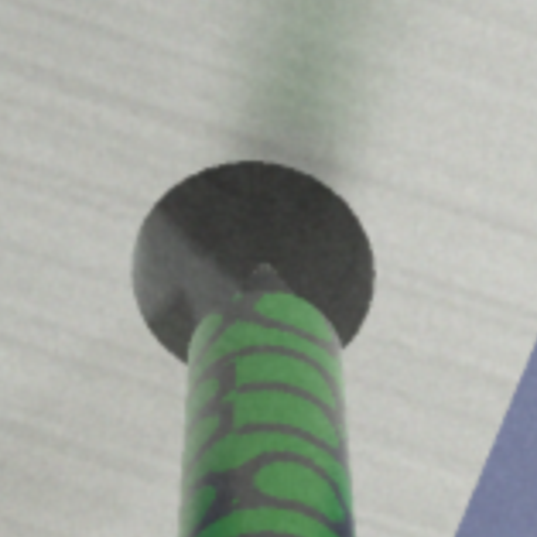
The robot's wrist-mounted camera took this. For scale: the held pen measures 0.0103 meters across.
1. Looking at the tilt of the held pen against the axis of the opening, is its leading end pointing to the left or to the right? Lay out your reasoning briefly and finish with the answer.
Leading end at (264, 269)
30 mm back along its center line: (266, 466)
If it were straight, that would be at (243, 477)
The difference has a component of 21.3 px to the right
At about 16.53 px/mm, that's 21.3 / 16.53 = 1.3 mm
Its back end leans asin(1.3 / 30) = 2° that way, so its leading end points to the left
Answer: Left
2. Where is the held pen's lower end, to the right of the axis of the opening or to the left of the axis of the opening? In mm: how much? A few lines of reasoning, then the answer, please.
Leading end at (264, 269), opening at (252, 274)
Gap along the axis ≈ 0.2 mm
Pushed straight in, it lands at (264, 268)
Its miss has a component of 11.2 px to the right
Scale that way ≈ 13.88 px/mm
Offset = 11.2 / 13.88 = 0.8 mm
Answer: Right, 0.8 mm
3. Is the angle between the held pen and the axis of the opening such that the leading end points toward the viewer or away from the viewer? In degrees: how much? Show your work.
Leading end at (264, 269)
30 mm back along its center line: (266, 466)
If it were straight, that would be at (243, 477)
The difference has a component of 12.8 px toward the viewer
At about 14.71 px/mm, that's 12.8 / 14.71 = 0.9 mm
Its back end leans asin(0.9 / 30) = 2° that way, so its leading end points away from the viewer
Answer: Away, 2°
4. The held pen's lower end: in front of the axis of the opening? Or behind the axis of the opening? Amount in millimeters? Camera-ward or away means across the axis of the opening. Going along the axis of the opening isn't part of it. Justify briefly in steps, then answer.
Leading end at (264, 269), opening at (252, 274)
Gap along the axis ≈ 0.2 mm
Pushed straight in, it lands at (264, 268)
Its miss has a component of 7.0 px toward the viewer
Scale that way ≈ 12.69 px/mm
Offset = 7.0 / 12.69 = 0.6 mm
Answer: In front, 0.6 mm
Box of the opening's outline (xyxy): [131, 161, 375, 384]
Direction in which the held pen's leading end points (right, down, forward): [0.02, -0.28, 0.96]
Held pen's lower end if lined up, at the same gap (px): (252, 275)
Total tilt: 3°
